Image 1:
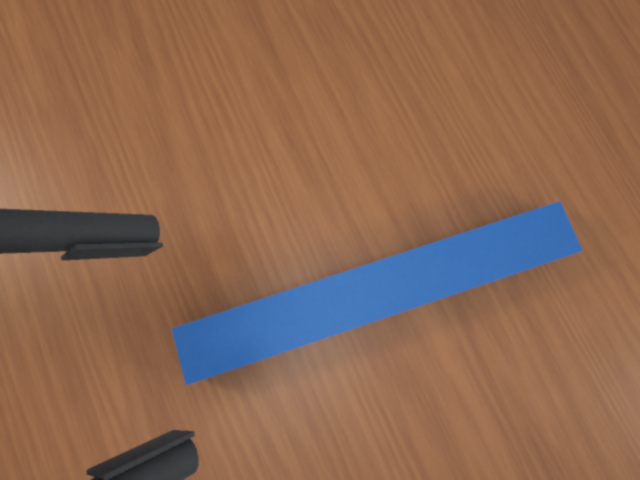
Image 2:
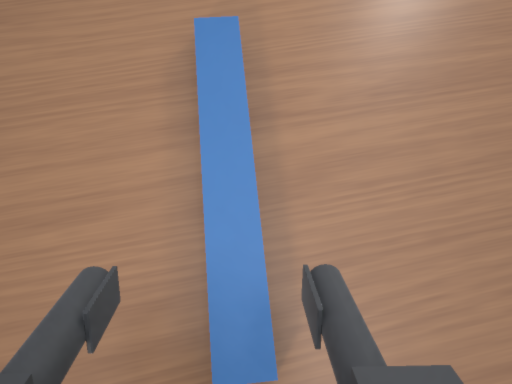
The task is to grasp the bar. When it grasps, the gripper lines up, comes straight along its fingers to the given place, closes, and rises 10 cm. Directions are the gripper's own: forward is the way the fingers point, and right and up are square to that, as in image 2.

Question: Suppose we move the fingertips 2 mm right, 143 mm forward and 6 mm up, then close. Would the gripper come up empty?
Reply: No.

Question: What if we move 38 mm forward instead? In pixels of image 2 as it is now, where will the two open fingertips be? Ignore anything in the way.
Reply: (144, 239) and (289, 238)

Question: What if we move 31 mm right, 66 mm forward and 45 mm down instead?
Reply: (219, 294) and (336, 292)
